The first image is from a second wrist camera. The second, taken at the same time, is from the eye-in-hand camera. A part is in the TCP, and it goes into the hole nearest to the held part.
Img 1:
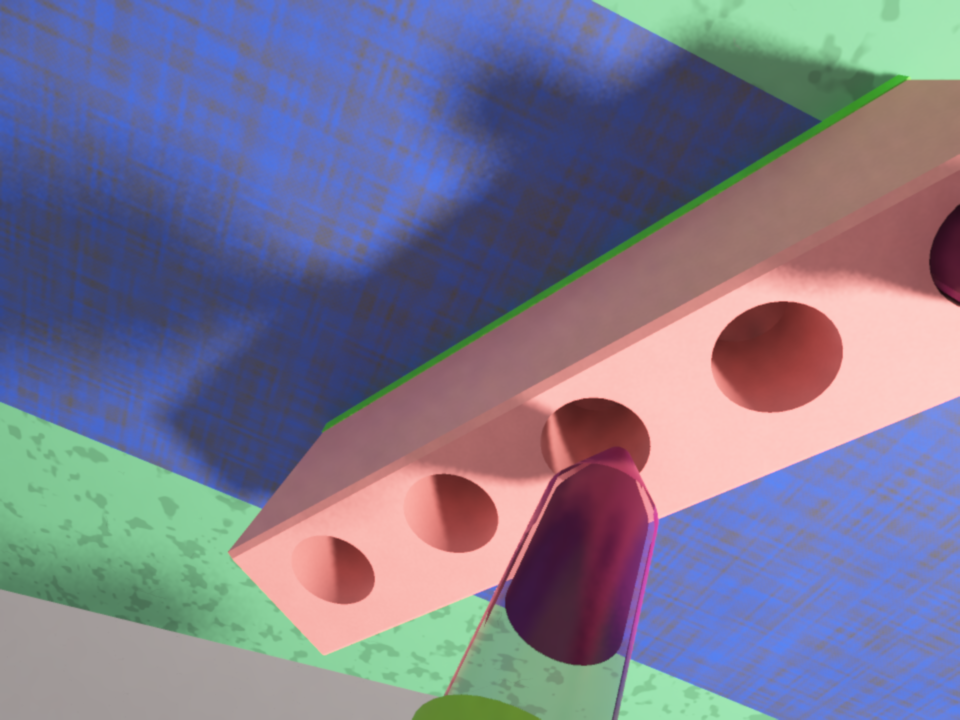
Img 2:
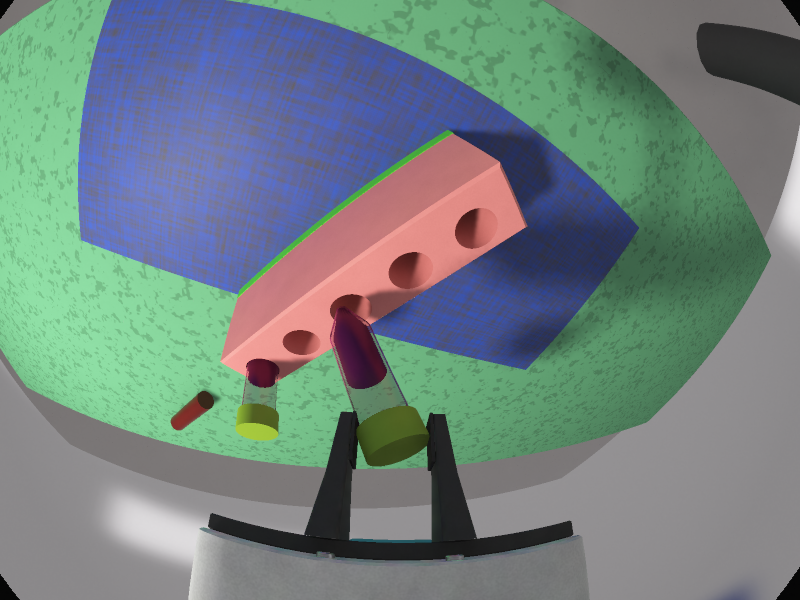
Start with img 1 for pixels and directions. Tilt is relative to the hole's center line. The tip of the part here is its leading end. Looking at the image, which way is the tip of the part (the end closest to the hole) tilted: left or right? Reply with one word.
right
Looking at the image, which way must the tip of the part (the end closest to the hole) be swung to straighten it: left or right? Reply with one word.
left
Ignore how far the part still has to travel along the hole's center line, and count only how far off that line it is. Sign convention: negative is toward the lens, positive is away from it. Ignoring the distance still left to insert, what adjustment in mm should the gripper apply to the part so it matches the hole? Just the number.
-2.3
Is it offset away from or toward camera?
Away
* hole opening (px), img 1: [594, 445]
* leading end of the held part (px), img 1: [618, 457]
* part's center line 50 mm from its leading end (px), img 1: [552, 645]
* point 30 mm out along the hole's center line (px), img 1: [591, 540]
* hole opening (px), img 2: [351, 310]
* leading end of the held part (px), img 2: [341, 309]
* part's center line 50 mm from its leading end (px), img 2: [371, 385]
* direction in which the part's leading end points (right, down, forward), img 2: [-0.37, -0.61, 0.70]
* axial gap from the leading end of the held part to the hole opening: 0.7 mm
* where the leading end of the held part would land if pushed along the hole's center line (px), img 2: [341, 308]
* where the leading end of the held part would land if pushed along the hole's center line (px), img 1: [618, 455]
